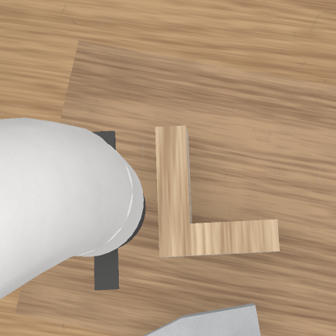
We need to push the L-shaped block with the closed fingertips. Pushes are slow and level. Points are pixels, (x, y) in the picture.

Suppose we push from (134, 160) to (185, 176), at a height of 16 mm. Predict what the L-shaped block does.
It slides, and turns clockwise by about 10° (seen from above).
